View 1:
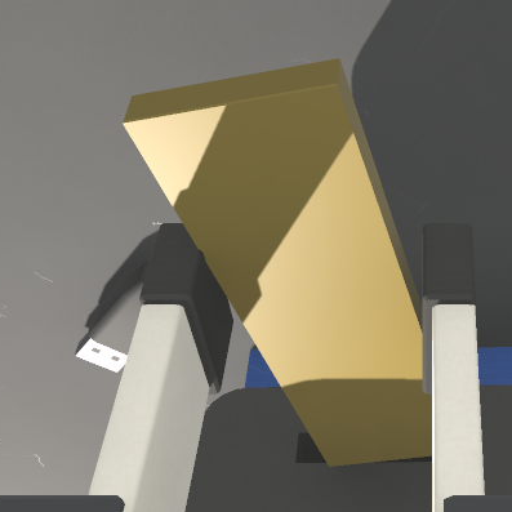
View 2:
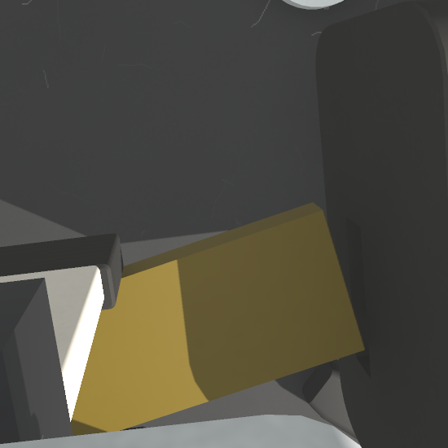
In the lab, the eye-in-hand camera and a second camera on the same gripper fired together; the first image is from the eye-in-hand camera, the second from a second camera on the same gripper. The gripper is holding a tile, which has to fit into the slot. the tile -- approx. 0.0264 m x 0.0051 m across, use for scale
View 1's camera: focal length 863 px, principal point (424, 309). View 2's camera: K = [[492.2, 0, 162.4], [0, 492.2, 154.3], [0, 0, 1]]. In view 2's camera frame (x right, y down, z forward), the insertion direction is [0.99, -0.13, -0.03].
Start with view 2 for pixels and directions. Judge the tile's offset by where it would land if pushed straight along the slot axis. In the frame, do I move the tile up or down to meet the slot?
down
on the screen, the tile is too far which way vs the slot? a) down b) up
b
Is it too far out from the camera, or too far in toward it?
Too far in toward the camera, 5.0 mm.
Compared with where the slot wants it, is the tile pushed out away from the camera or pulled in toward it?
Pulled in
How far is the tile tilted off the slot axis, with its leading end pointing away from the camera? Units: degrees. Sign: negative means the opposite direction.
-4
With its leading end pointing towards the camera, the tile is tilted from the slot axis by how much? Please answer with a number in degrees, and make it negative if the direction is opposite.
4
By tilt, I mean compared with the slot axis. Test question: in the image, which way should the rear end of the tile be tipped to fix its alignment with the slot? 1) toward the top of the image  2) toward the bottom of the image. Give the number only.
1
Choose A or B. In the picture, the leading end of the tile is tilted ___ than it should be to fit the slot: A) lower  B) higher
B
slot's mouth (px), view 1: (368, 447)
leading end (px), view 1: (395, 448)
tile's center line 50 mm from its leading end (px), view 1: (319, 284)
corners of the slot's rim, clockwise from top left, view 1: (298, 432), (438, 431), (439, 461), (295, 463)
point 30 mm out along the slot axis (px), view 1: (359, 354)
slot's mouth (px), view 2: (357, 296)
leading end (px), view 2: (339, 275)
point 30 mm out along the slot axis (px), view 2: (192, 315)
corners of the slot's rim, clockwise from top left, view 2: (345, 215), (360, 227), (370, 379), (355, 357)
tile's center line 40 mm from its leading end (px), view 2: (121, 348)
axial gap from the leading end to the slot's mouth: 0.39 cm
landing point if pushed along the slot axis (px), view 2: (361, 272)
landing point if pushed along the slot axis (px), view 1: (396, 458)
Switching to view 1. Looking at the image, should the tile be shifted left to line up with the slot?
Yes
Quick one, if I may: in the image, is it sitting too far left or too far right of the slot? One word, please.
right
